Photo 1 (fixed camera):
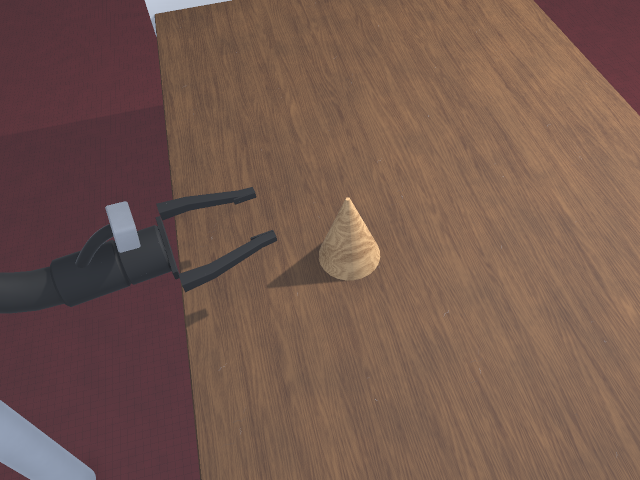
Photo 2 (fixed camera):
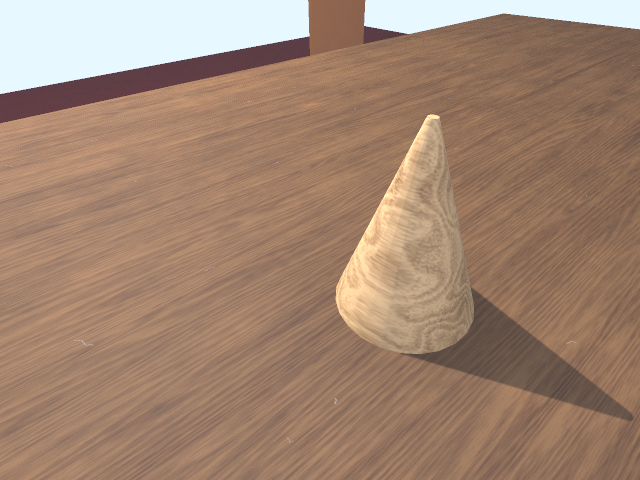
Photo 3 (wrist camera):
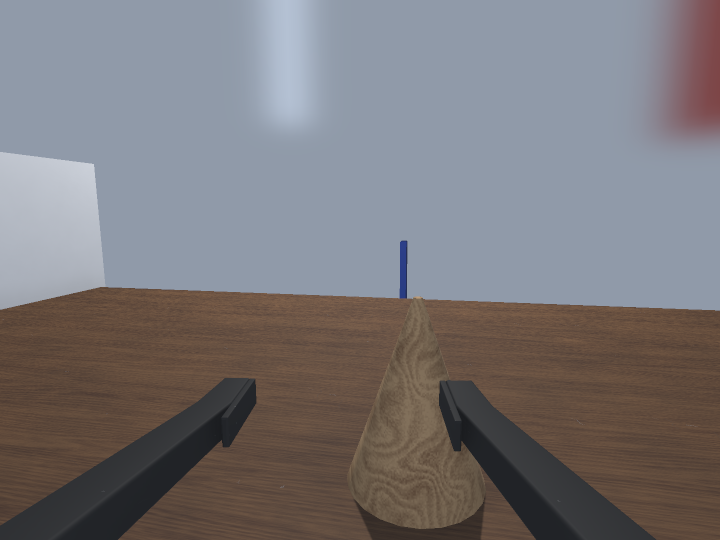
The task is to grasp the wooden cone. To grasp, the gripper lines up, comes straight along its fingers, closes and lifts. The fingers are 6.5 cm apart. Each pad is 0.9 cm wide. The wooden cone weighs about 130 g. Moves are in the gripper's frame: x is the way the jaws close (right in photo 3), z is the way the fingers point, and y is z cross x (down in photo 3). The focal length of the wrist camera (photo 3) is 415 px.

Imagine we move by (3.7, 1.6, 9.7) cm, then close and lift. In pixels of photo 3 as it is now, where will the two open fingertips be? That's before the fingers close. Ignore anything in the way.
(365, 346) and (476, 347)

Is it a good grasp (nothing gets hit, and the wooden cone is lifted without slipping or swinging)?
Yes.

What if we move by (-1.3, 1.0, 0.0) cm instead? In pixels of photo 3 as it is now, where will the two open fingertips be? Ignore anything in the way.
(220, 415) and (400, 417)

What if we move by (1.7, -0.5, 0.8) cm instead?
(306, 367) and (481, 369)
